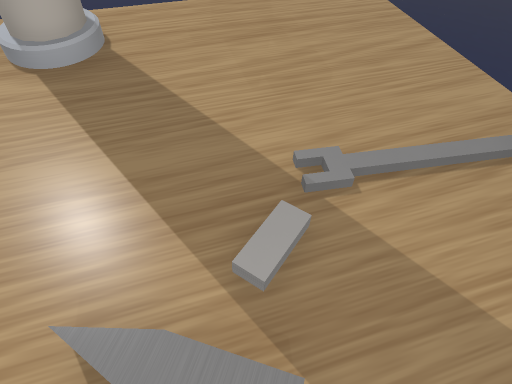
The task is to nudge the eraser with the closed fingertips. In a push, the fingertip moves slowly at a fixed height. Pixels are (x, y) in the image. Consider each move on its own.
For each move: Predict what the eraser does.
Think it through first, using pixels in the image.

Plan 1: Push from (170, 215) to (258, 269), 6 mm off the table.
Center of mass: (273, 242)
Looking along the push, its line passes 19 mm right of the center of mass.
Pushing on the right turns it counterclockwise.
Answer: It slides, and turns counterclockwise by about 30° (seen from above).

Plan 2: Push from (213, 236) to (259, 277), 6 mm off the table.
Center of mass: (273, 242)
Looking along the push, its line passes 21 mm right of the center of mass.
Pushing on the right turns it counterclockwise.
Answer: It slides, and turns counterclockwise by about 35° (seen from above).

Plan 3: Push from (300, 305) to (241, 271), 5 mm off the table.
Center of mass: (273, 242)
Looking along the push, its line passes 24 mm left of the center of mass.
Pushing on the left turns it clockwise.
Answer: It slides, and turns clockwise by about 30° (seen from above).
